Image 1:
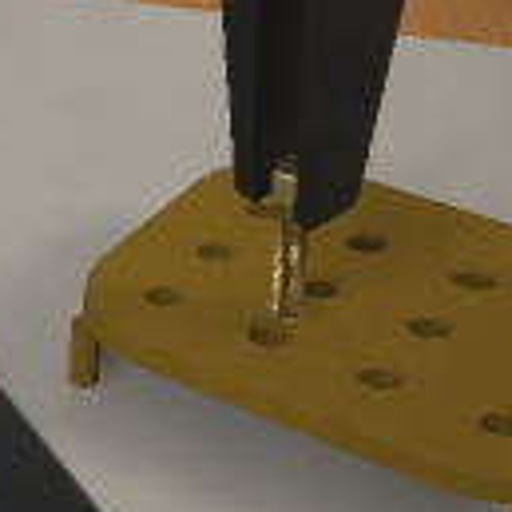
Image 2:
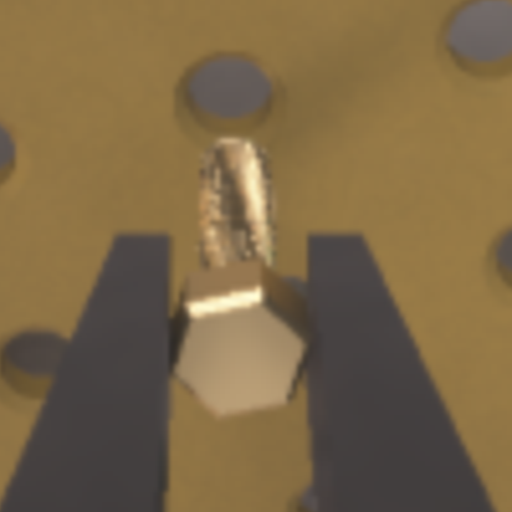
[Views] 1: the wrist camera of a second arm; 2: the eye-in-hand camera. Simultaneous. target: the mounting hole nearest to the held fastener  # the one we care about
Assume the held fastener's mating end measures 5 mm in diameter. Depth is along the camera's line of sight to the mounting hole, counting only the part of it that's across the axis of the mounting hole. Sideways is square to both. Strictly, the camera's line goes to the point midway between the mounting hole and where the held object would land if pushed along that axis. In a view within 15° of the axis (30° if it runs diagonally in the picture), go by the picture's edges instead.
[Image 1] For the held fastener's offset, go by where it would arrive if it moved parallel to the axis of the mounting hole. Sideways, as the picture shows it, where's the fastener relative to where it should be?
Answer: Too far right
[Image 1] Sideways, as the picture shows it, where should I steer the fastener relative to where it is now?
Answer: Further left
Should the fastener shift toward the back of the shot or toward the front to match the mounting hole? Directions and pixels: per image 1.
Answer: Toward the front
